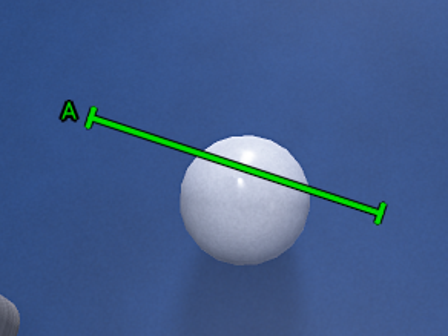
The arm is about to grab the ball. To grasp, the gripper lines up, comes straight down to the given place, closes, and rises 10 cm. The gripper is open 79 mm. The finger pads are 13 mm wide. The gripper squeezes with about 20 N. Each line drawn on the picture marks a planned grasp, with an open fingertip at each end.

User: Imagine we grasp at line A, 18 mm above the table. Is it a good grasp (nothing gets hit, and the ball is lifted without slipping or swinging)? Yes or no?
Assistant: Yes
